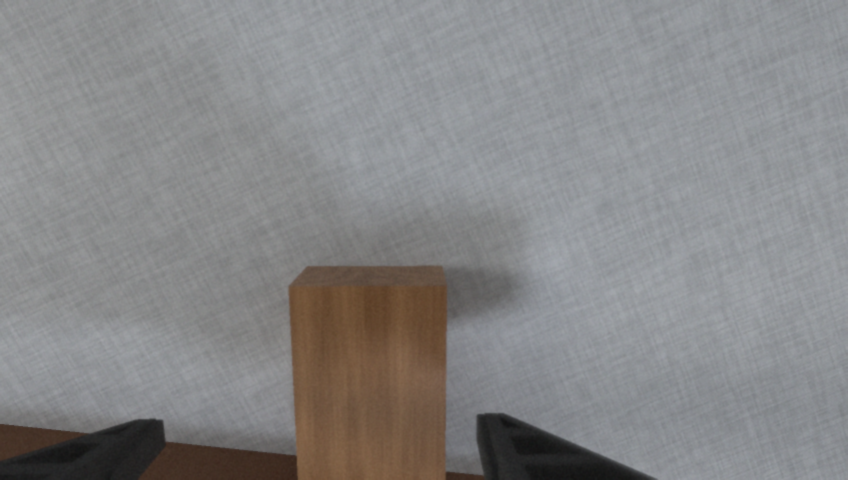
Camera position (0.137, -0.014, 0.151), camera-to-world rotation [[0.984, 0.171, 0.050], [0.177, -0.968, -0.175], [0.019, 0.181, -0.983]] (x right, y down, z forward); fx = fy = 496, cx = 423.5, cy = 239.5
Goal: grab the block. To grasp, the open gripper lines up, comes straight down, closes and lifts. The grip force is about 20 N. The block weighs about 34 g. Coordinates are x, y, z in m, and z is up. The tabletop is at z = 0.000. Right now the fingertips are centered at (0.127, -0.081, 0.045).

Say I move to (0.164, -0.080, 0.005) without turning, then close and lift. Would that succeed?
No

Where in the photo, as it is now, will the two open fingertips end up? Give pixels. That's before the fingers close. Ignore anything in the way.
(346, 375) and (575, 371)

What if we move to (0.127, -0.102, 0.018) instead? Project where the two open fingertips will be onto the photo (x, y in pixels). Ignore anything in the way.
(204, 445) and (451, 441)

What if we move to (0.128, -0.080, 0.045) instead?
(167, 430) and (478, 424)

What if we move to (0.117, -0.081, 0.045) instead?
(119, 425) and (431, 419)
